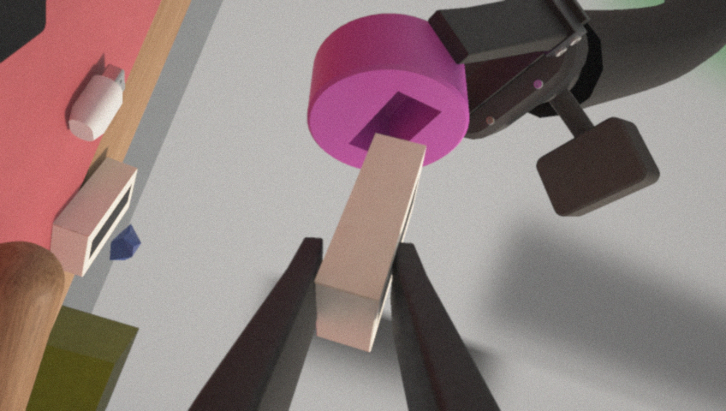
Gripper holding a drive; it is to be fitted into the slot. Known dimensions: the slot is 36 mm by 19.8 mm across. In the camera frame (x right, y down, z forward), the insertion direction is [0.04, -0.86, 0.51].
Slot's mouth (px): [392, 128]
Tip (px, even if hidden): [395, 172]
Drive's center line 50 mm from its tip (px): [355, 288]
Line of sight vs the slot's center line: 50°
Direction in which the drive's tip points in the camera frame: [0.28, -0.74, 0.61]
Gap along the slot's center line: 22.9 mm
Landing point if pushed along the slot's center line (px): [395, 124]
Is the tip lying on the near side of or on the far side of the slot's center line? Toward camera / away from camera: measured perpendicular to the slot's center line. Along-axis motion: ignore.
Near side
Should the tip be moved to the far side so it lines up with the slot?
Yes
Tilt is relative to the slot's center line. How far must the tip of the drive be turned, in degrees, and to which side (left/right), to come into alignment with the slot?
14 degrees, left
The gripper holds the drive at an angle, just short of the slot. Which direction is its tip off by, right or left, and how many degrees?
Right, 14 degrees
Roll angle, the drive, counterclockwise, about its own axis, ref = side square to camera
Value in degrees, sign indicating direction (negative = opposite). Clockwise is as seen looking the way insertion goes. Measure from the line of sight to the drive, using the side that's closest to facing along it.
+7
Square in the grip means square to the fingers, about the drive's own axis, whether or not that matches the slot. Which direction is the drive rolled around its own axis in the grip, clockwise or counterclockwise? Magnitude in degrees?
Clockwise, 1°
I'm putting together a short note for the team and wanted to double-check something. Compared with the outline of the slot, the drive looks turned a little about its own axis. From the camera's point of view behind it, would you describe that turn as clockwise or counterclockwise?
Counterclockwise
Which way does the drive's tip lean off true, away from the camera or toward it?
Away
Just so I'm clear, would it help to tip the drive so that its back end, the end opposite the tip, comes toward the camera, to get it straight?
No
